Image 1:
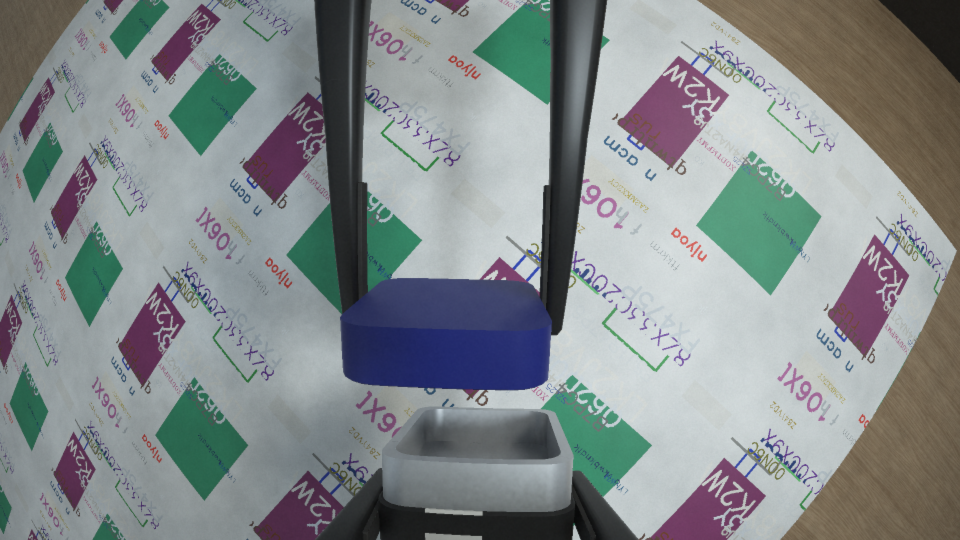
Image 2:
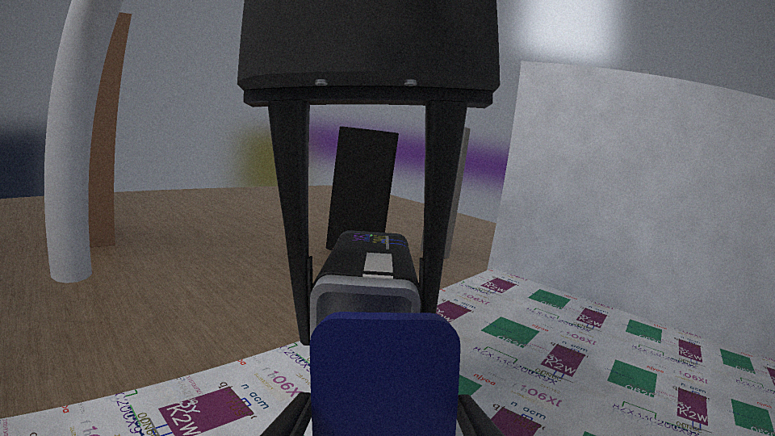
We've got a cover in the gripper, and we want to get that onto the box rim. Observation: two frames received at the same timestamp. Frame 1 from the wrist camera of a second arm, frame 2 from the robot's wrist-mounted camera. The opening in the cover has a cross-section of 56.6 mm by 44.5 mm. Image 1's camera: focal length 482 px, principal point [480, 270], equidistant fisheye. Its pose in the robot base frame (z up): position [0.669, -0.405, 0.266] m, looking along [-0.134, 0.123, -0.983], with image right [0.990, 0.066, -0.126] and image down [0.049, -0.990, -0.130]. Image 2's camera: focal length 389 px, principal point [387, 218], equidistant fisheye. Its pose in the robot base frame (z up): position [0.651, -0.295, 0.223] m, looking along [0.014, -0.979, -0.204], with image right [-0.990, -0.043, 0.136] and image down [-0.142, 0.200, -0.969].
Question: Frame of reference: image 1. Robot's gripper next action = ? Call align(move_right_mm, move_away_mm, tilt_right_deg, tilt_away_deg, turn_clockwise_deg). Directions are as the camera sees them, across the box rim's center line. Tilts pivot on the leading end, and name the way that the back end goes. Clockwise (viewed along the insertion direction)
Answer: align(8.7, -6.7, 0, 13, 3)
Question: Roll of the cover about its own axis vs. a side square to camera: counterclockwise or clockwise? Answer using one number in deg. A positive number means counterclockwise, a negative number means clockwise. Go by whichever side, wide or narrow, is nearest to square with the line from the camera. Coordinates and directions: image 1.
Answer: -4
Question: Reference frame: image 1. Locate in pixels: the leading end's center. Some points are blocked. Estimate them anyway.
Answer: [451, 346]
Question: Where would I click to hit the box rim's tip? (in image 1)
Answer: [482, 430]
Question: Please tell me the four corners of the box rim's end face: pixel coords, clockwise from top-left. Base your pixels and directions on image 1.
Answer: [420, 405], [553, 408], [577, 464], [375, 457]
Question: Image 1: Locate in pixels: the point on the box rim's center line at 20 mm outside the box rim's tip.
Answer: [483, 356]
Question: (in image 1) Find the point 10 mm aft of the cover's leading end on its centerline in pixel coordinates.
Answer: [451, 311]
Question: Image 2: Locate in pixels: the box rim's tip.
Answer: [362, 349]
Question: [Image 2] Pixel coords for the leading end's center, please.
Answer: [384, 393]
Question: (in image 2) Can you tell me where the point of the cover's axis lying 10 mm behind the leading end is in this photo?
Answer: [384, 403]
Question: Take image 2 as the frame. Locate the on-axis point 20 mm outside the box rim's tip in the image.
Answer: [359, 375]
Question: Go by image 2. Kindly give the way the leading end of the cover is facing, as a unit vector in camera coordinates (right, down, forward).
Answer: [0.00, 0.08, 1.00]
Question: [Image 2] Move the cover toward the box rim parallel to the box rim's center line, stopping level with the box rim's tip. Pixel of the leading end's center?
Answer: [384, 363]
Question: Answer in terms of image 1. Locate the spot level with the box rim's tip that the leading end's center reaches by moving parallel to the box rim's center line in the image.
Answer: [450, 423]
